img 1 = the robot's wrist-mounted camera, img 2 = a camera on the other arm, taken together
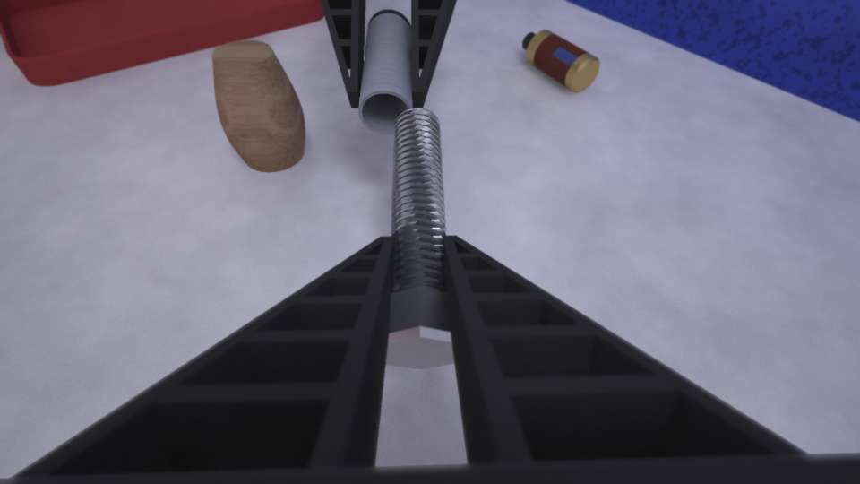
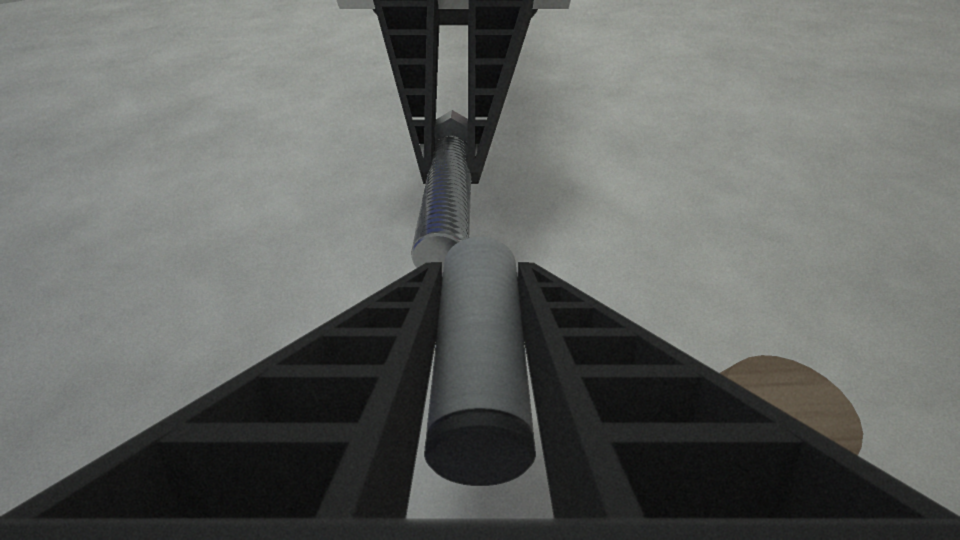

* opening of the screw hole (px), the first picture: [385, 113]
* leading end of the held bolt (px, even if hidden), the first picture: [417, 125]
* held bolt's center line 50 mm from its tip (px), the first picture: [418, 218]
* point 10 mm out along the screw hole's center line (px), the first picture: [384, 129]
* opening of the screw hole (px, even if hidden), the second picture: [479, 266]
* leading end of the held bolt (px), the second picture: [439, 258]
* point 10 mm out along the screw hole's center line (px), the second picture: [479, 248]
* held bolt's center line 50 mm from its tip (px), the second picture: [448, 188]
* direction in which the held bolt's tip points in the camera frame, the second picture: [0.00, 0.62, -0.78]
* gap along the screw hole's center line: 6 mm
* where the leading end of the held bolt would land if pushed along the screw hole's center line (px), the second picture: [438, 269]
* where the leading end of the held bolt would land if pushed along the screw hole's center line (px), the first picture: [417, 115]

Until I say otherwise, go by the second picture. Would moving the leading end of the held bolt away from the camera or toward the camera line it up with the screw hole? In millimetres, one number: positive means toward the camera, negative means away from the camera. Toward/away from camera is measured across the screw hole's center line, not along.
2

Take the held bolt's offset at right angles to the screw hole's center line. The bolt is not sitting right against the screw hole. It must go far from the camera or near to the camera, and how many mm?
Near to the camera, by 2 mm.

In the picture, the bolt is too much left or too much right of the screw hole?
Too much left

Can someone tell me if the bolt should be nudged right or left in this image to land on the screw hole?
It should be nudged right.

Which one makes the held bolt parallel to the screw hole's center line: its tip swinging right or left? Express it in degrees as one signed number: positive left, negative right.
0
